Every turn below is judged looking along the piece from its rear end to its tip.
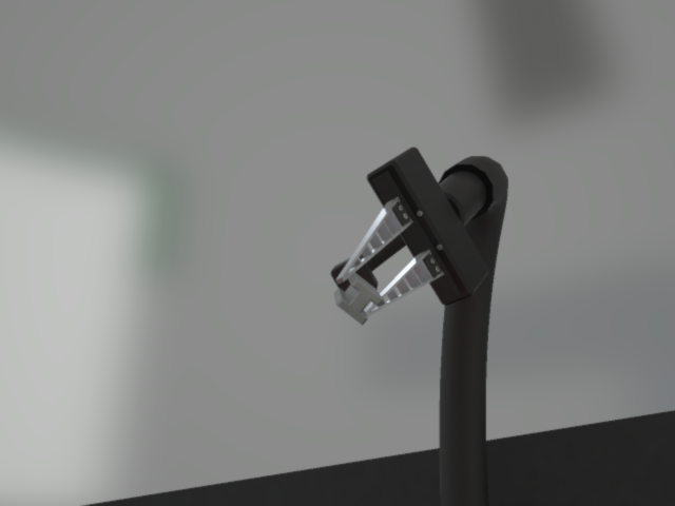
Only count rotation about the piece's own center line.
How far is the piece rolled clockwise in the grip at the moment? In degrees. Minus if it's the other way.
20.3
